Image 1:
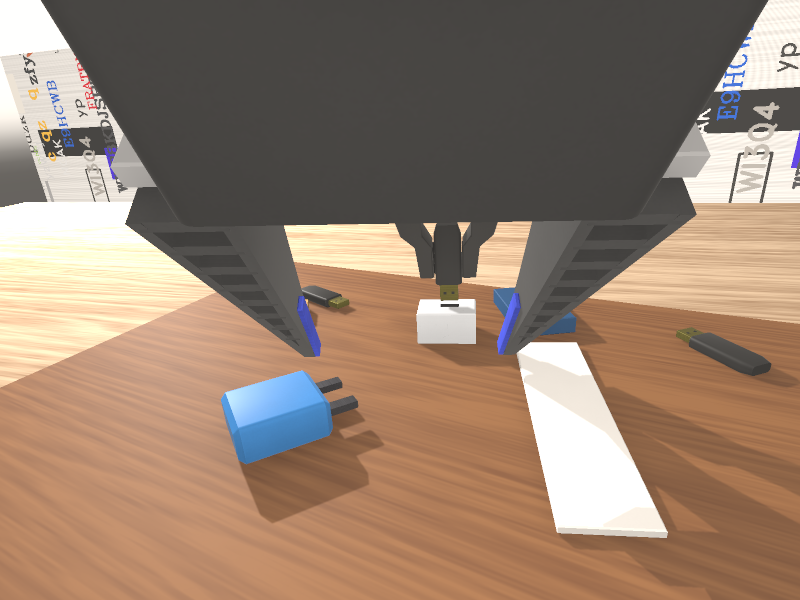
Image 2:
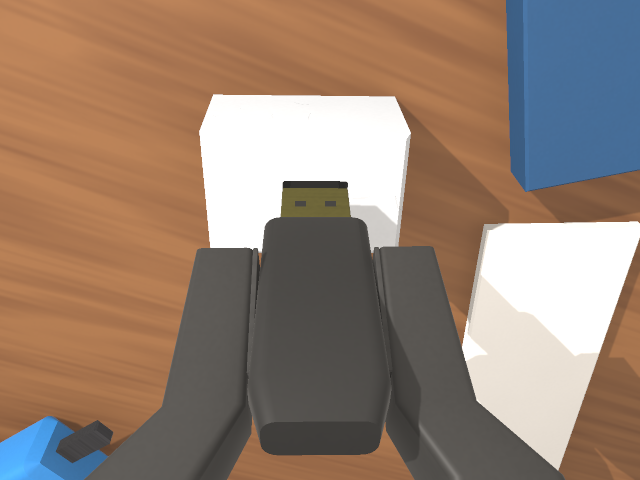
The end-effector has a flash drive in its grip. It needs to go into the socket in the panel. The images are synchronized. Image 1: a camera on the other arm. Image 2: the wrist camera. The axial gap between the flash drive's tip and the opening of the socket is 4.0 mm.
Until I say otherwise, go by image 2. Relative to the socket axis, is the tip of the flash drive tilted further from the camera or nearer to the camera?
nearer
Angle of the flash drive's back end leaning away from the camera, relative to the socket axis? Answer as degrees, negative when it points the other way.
3
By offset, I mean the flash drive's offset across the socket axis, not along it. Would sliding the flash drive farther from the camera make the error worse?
No
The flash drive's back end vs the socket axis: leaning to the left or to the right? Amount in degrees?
left, 1 degree
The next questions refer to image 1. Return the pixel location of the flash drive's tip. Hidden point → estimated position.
(449, 299)
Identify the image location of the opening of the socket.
(449, 305)
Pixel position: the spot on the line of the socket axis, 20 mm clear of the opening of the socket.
(449, 277)
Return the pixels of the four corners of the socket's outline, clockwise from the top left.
(440, 304), (459, 303), (458, 306), (440, 306)
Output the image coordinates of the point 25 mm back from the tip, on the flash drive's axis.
(448, 264)
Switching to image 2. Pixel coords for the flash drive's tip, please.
(315, 198)
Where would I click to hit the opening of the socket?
(315, 192)
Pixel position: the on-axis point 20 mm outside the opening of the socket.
(318, 249)
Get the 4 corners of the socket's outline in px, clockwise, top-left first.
(282, 181), (348, 181), (346, 204), (282, 204)
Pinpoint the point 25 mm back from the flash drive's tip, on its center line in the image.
(316, 284)
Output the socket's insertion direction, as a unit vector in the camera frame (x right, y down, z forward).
[-0.03, -0.53, 0.85]
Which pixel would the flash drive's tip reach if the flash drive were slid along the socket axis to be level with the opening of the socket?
(314, 188)
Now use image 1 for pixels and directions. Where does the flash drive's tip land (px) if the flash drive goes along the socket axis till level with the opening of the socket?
(449, 304)
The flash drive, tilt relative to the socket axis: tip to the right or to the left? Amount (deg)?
right, 1 degree
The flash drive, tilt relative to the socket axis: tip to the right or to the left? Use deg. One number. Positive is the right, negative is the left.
1
